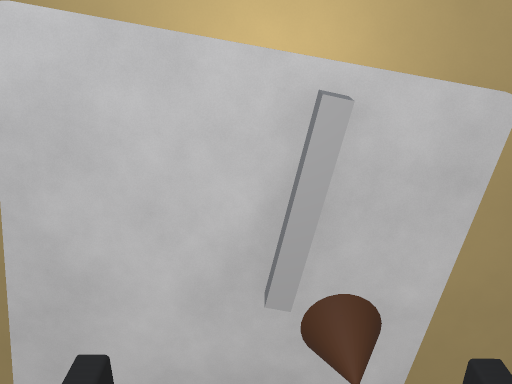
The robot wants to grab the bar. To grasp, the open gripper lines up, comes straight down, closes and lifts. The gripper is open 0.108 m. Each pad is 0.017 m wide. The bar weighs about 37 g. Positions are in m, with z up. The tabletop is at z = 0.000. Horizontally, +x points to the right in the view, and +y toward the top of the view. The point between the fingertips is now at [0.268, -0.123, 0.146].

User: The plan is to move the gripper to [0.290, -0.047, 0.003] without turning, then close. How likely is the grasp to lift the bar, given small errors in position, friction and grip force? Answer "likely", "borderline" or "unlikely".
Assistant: unlikely
